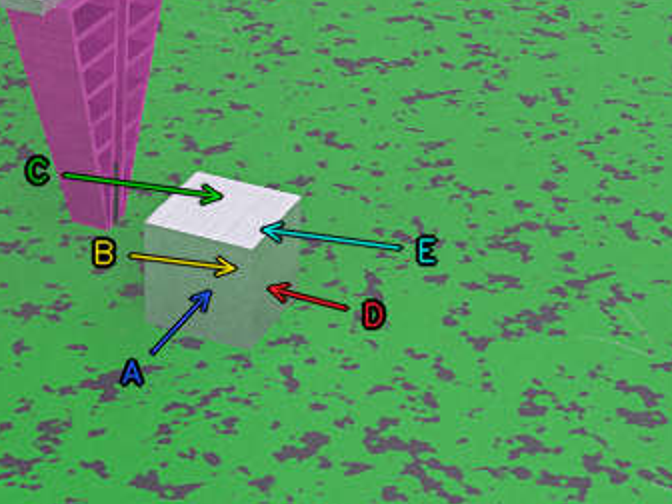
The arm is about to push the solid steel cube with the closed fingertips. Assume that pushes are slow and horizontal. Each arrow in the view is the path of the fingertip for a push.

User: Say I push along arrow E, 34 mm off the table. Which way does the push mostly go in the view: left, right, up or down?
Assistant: left

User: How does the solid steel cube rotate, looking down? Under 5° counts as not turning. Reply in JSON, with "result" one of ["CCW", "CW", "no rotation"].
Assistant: {"result": "no rotation"}
